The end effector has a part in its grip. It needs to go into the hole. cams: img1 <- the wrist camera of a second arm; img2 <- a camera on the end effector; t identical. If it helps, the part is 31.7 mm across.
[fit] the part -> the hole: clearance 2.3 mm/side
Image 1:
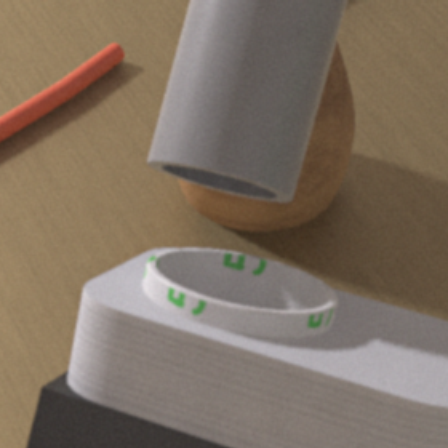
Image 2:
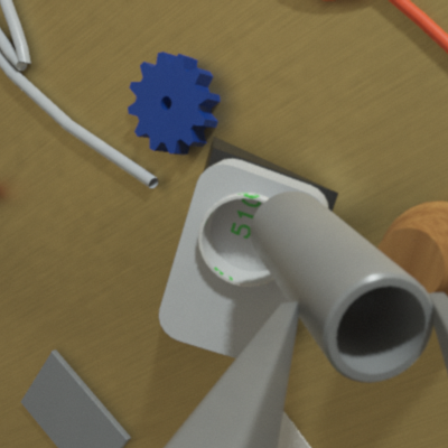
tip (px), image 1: (219, 181)
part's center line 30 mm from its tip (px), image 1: (257, 42)
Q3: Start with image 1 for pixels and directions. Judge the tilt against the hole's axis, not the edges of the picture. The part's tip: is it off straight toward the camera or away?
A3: Toward, by 19.7°.
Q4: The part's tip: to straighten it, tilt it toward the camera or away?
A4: Away, by 19.7°.
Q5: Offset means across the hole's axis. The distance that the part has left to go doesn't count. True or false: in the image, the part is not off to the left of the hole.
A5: False
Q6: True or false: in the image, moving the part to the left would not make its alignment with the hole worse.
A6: False
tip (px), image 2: (291, 231)
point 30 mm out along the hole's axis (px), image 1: (275, 133)
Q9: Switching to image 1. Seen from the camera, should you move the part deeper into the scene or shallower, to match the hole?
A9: Shallower
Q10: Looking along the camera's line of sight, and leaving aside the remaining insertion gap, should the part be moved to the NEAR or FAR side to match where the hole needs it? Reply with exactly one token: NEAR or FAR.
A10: NEAR
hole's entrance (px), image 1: (242, 278)
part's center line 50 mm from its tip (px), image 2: (330, 274)
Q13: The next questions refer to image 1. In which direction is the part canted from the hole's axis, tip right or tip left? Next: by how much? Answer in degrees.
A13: left, 3.0 degrees
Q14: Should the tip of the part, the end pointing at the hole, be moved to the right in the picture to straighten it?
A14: Yes
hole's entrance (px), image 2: (246, 241)
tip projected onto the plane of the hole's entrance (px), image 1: (205, 246)
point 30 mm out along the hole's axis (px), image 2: (233, 260)
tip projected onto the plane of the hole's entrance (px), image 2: (294, 223)
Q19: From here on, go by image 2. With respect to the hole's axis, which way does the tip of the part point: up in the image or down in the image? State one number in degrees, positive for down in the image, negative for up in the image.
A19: -4.5
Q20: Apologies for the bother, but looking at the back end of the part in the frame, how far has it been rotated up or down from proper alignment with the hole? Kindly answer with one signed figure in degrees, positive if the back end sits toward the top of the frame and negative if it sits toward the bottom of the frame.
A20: -4.5°
